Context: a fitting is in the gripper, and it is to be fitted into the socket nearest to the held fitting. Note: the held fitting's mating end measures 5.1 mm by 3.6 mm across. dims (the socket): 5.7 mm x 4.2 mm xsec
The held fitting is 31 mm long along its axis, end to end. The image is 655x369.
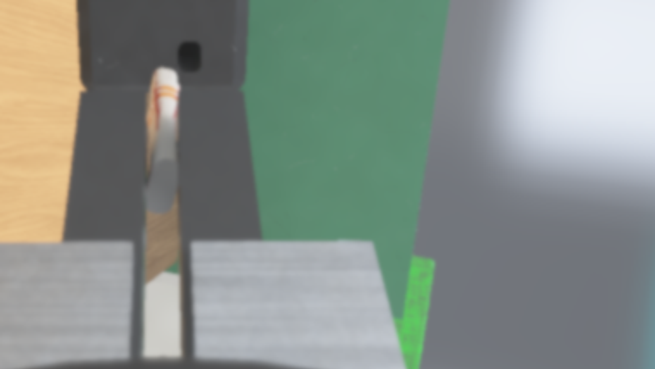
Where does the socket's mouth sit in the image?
(189, 57)
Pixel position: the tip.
(163, 82)
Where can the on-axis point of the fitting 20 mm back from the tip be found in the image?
(162, 144)
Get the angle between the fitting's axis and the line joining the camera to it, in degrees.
26
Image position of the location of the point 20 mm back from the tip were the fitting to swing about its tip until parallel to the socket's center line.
(163, 137)
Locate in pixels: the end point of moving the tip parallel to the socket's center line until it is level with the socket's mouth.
(163, 57)
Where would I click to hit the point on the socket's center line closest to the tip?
(192, 82)
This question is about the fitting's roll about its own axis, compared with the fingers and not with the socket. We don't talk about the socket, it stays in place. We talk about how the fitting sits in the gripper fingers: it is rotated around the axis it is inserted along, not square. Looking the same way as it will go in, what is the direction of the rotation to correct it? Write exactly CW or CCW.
CCW
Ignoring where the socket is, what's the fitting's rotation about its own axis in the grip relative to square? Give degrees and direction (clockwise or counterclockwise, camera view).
12° clockwise
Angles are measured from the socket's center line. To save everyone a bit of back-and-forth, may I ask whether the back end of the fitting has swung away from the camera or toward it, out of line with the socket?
Away
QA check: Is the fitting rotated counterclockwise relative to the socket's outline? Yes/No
No
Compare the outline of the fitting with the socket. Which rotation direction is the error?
Clockwise
